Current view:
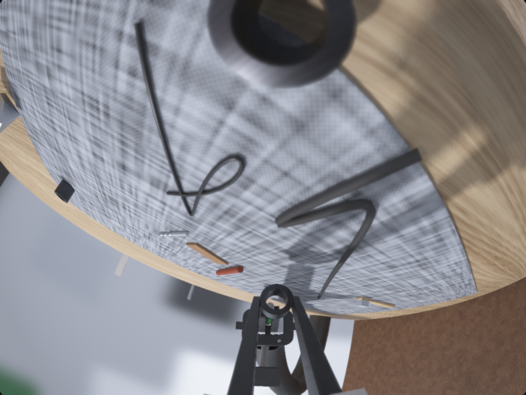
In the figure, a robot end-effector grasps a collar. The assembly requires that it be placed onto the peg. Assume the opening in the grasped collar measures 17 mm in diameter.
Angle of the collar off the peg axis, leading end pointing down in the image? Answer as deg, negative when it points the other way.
0
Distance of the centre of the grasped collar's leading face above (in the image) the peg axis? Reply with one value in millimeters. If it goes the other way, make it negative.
0.0
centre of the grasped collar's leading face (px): (275, 304)
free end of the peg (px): (270, 306)
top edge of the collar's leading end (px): (275, 290)
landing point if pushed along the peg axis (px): (275, 306)
